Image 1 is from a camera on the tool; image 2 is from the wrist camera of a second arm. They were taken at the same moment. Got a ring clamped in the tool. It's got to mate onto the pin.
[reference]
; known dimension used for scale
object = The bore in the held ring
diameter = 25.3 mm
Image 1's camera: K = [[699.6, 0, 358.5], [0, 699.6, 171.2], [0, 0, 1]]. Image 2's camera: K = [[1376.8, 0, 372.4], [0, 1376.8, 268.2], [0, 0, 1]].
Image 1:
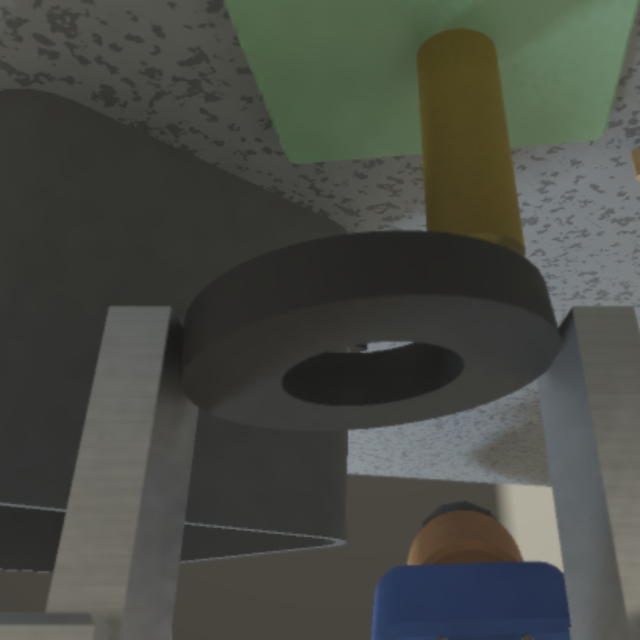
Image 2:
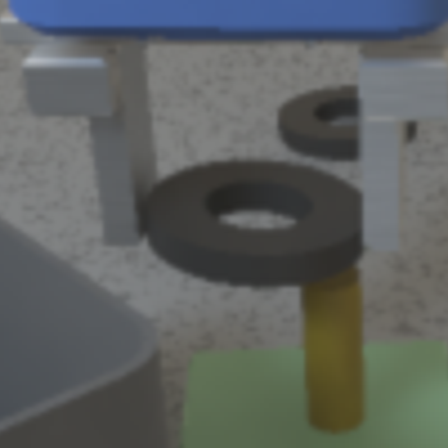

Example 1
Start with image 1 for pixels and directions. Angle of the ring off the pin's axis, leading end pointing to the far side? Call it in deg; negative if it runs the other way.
1
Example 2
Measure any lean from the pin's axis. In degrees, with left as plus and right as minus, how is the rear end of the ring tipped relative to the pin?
-6°
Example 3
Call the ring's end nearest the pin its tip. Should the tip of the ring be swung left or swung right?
It should be swung right.
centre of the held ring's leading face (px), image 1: [367, 320]
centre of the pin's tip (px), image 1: [476, 256]
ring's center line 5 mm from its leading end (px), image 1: [370, 353]
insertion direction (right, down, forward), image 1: [0.00, -0.84, 0.55]
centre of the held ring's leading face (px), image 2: [257, 235]
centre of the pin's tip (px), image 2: [330, 275]
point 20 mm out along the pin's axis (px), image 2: [326, 199]
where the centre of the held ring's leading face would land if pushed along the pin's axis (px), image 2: [260, 273]
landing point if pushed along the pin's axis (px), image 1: [366, 256]
